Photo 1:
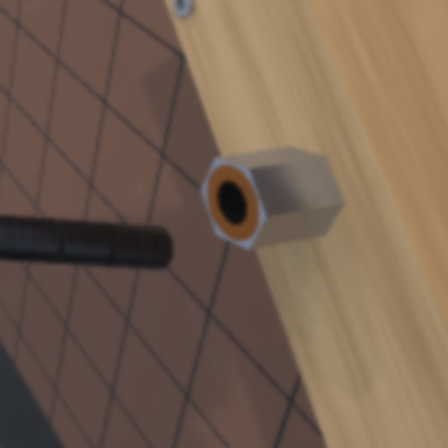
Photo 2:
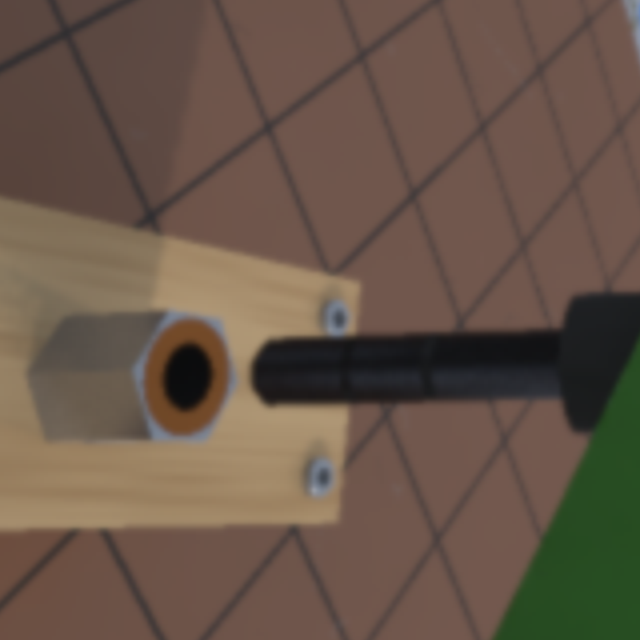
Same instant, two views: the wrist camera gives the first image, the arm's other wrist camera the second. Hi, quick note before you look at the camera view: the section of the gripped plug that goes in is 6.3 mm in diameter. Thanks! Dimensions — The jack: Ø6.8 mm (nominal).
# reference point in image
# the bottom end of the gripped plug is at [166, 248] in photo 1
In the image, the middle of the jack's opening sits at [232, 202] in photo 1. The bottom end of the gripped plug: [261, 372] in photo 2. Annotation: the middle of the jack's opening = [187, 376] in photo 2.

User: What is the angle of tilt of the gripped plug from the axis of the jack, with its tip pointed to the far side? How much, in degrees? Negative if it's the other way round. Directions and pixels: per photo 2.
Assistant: -13

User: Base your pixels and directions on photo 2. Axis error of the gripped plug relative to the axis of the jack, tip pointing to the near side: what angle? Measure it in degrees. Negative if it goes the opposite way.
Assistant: 13

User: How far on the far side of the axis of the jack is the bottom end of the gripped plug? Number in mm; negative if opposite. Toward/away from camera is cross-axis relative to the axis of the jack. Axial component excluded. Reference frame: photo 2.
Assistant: -5

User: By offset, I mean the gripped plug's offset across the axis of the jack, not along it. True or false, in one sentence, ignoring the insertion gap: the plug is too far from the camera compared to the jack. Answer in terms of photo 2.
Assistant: False, it is not too far from the camera.
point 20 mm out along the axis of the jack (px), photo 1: [112, 222]
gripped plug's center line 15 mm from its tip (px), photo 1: [66, 241]
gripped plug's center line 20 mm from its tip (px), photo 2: [470, 366]
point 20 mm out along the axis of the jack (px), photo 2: [357, 371]
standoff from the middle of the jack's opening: 13 mm
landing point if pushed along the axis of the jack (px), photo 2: [149, 376]
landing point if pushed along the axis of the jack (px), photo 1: [245, 234]

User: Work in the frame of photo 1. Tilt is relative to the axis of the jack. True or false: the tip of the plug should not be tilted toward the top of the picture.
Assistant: False

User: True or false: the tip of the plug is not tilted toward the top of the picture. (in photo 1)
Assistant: True
